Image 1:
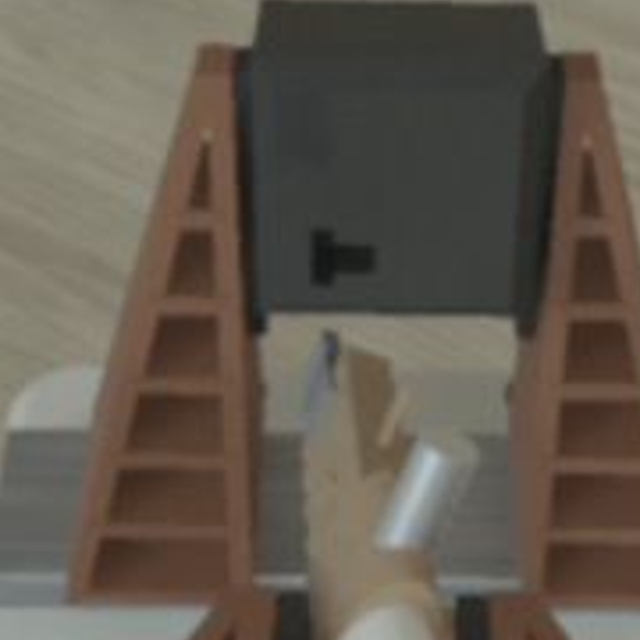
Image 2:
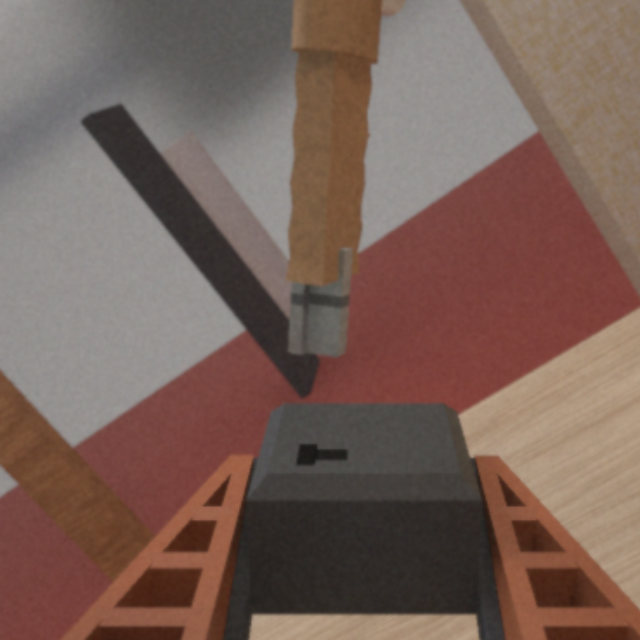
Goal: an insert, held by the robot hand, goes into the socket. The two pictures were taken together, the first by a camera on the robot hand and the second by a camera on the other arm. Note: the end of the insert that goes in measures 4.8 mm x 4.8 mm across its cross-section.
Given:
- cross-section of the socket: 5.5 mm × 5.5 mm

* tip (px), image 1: (340, 360)
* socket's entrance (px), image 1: (343, 258)
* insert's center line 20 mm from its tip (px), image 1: (355, 490)
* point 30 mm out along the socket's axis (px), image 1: (335, 456)
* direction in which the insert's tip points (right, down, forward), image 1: [-0.09, -0.51, 0.85]
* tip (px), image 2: (319, 351)
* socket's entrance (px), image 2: (322, 454)
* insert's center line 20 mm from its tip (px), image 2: (331, 148)
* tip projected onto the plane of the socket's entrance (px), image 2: (322, 464)
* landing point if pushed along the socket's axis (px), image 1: (343, 284)
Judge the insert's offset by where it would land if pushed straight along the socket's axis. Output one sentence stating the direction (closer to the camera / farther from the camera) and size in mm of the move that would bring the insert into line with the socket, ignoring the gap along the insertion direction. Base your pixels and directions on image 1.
Move it 3 mm closer to the camera.
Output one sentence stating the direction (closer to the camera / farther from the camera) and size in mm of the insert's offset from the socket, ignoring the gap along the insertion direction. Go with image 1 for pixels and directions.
The insert is 3 mm farther from the camera.
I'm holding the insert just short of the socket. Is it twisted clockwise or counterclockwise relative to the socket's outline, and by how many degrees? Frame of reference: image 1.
Clockwise, 20 degrees.
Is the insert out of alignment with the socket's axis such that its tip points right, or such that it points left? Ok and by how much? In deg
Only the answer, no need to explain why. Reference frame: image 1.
4° left
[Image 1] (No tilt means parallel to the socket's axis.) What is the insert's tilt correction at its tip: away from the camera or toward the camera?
The tip needs 4° toward the camera.
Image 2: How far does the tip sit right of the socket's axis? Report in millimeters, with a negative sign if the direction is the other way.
0
